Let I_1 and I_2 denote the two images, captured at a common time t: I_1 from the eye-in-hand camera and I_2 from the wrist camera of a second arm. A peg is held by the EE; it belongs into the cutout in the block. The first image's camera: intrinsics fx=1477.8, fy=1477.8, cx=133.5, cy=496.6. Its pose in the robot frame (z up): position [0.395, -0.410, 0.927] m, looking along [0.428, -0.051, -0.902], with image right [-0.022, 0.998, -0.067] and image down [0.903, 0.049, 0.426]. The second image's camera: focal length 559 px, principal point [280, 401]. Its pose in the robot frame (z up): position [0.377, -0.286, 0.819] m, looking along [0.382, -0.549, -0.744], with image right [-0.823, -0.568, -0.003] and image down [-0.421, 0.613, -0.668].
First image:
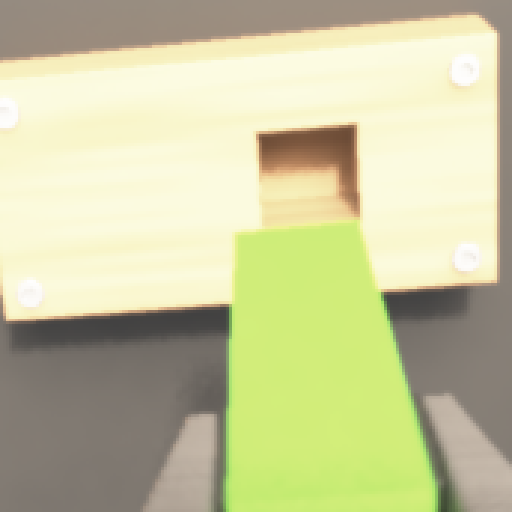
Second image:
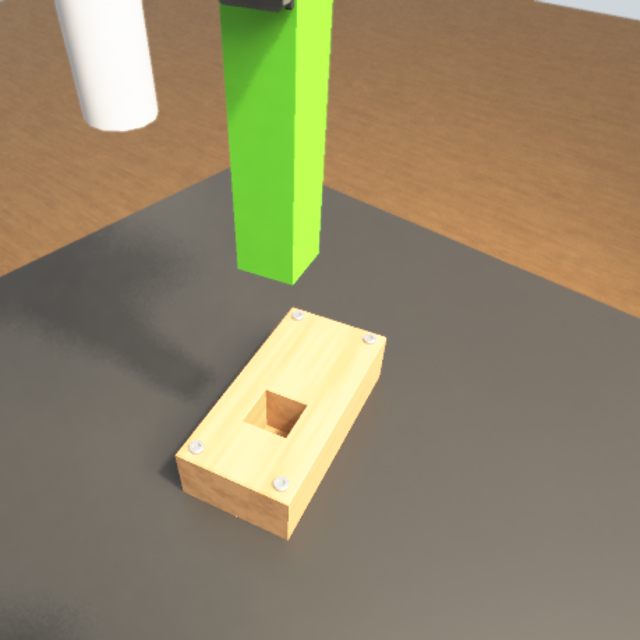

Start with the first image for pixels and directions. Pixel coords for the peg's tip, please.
[300, 286]
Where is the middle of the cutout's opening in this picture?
[309, 179]
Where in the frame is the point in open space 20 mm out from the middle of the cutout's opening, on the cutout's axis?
[313, 207]
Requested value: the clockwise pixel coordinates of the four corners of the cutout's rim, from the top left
[256, 134], [356, 124], [360, 223], [263, 231]
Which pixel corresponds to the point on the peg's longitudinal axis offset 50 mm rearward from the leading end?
[316, 422]
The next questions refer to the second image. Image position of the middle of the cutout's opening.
[275, 412]
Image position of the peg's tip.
[278, 260]
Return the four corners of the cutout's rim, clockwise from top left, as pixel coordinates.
[265, 388], [307, 404], [285, 437], [242, 420]
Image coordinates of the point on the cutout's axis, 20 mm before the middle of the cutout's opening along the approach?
[274, 373]
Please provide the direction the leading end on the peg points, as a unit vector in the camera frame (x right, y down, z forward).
[0.00, 0.67, 0.74]
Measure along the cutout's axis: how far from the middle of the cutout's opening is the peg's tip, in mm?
62.7 mm
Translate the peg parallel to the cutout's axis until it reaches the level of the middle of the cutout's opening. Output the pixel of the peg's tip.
[279, 405]
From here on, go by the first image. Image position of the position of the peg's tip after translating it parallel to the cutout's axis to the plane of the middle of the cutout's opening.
[288, 181]
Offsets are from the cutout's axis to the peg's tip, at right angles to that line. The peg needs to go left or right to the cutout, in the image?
Right
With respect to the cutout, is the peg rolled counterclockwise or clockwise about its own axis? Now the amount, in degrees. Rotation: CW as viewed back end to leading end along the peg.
0°
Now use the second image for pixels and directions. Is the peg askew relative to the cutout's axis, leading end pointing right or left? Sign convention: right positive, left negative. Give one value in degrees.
0
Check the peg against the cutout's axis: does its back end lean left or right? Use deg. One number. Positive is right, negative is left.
0
